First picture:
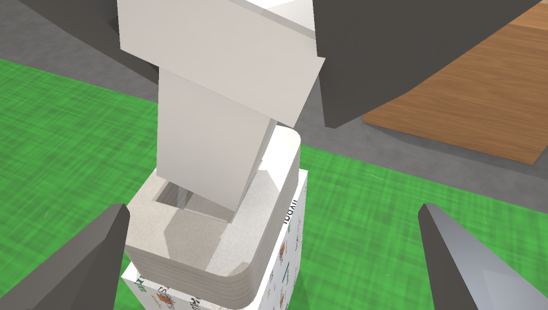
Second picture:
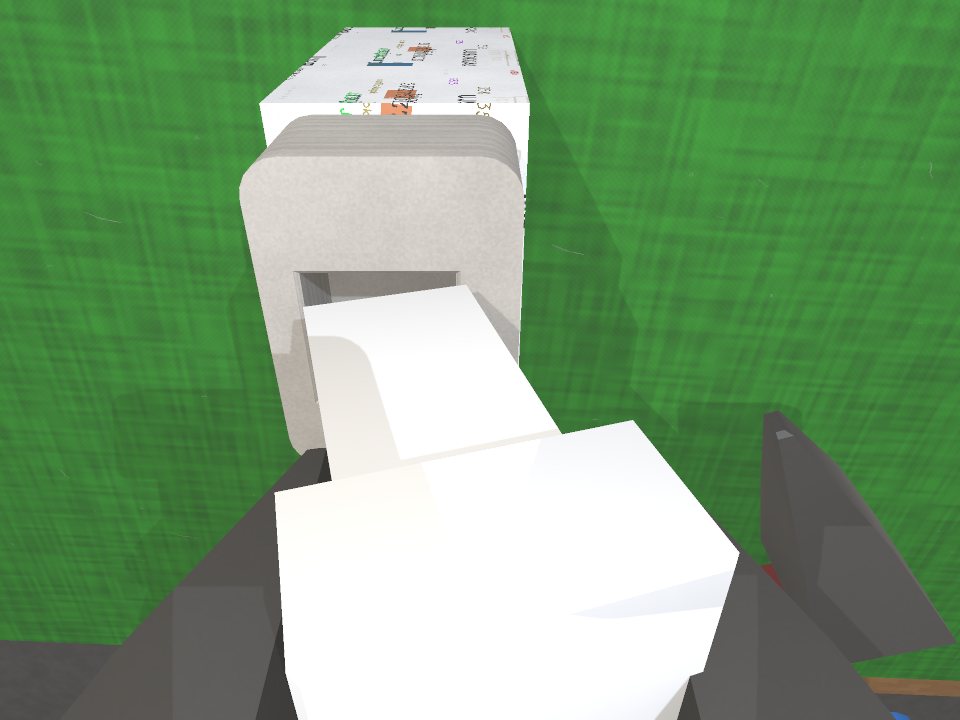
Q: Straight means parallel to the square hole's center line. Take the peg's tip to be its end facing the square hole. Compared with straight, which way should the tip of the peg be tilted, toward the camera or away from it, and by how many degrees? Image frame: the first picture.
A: Toward the camera, 9°
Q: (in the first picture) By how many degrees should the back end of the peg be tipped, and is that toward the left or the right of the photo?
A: 14°, toward the left.
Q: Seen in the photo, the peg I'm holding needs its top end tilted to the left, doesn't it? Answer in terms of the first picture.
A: Yes
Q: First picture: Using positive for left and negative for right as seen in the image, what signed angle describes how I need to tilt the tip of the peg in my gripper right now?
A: -14°
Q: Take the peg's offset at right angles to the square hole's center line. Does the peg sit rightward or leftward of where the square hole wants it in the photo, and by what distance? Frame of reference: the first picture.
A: Rightward, 3.3 mm
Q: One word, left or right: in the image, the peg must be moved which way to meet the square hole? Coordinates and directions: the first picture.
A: left
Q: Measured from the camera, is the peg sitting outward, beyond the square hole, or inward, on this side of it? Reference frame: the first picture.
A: Inward
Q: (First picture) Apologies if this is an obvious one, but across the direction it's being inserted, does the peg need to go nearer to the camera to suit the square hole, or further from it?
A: further
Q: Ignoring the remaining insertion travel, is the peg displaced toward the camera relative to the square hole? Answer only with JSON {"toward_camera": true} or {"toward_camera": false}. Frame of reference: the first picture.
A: {"toward_camera": true}
